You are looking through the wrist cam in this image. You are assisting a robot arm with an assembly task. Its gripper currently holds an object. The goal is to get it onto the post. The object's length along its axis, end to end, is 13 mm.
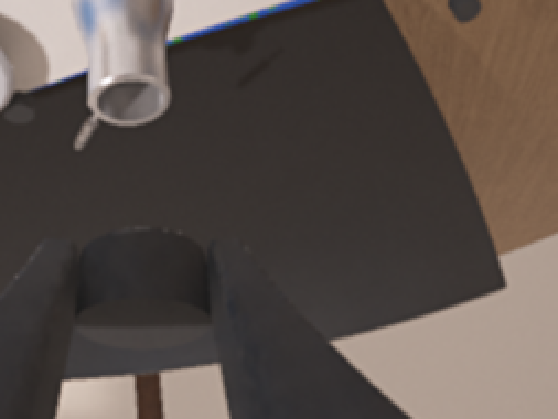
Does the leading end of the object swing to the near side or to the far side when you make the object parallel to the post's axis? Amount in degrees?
near side, 10.8°
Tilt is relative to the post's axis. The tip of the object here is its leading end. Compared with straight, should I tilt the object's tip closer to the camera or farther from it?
Closer to the camera.
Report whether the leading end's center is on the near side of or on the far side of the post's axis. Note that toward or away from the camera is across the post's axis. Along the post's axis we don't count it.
near side
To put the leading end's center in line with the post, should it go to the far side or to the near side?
far side
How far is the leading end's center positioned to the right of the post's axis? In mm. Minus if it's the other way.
0.1
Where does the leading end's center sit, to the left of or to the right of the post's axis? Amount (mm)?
right, 0.1 mm
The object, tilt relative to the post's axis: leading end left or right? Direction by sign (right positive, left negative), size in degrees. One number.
3.9
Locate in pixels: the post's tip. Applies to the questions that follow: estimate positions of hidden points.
(130, 102)
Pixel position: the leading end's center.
(142, 261)
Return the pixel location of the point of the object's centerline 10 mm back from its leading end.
(142, 310)
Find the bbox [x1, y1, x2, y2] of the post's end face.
[89, 75, 170, 125]
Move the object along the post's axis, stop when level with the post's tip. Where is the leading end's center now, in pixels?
(130, 96)
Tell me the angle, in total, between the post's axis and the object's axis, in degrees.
11.5°
